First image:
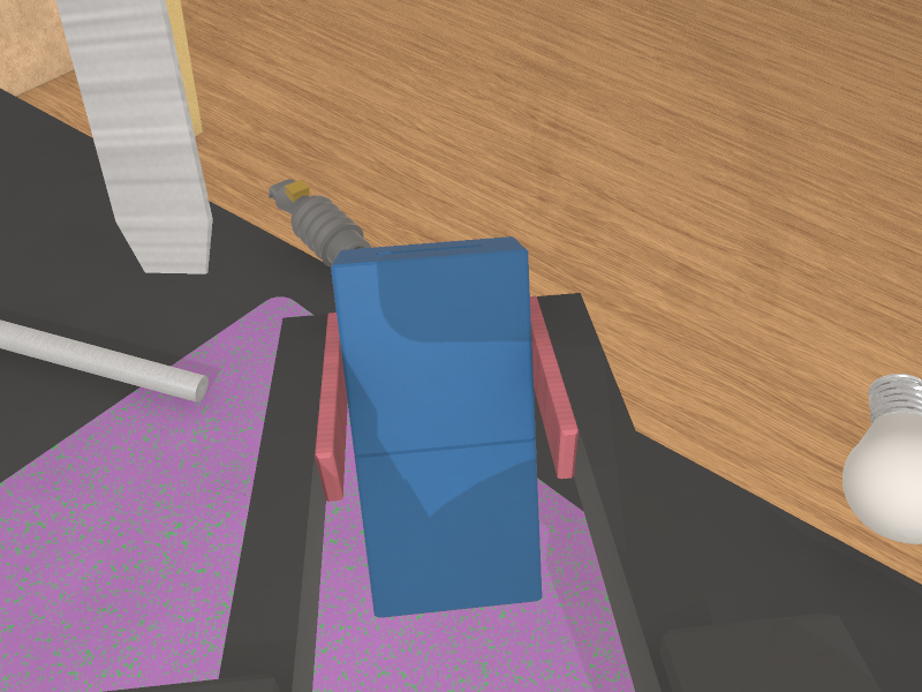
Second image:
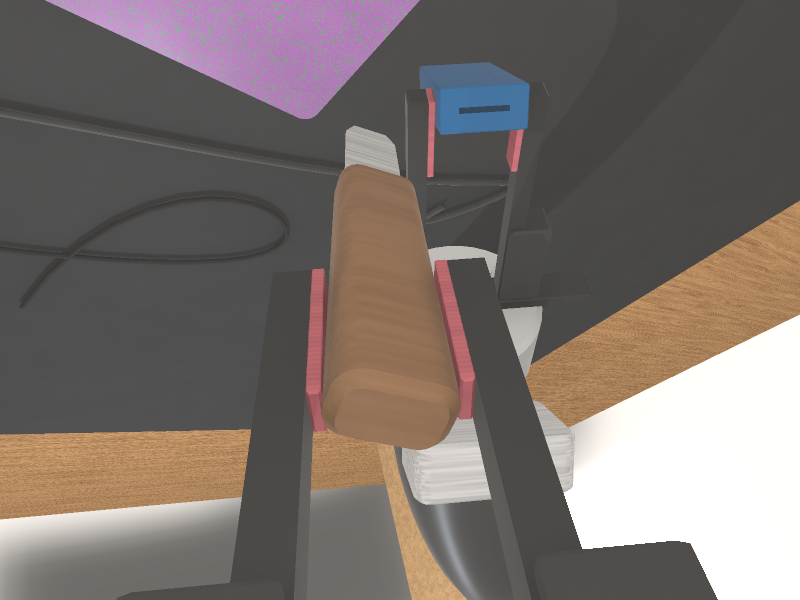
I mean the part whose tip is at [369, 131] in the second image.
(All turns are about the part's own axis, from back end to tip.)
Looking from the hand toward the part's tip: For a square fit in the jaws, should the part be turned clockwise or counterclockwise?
Counterclockwise
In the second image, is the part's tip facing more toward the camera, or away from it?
Away
